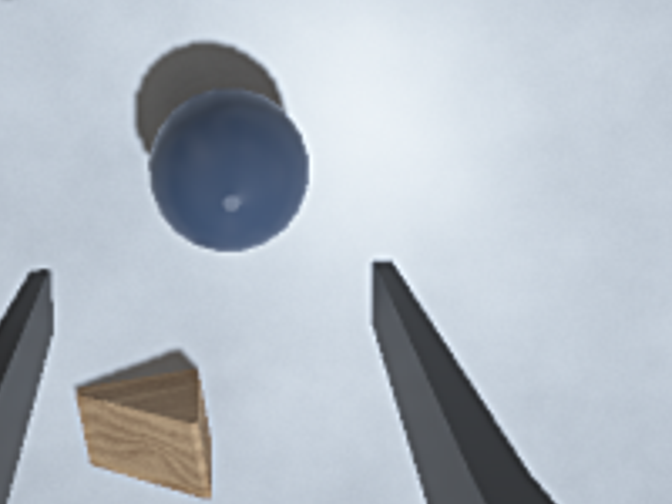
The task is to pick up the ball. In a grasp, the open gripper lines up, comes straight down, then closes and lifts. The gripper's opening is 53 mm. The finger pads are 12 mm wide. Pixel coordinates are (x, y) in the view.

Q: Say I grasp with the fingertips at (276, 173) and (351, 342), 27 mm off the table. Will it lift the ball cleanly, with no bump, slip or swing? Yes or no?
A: No
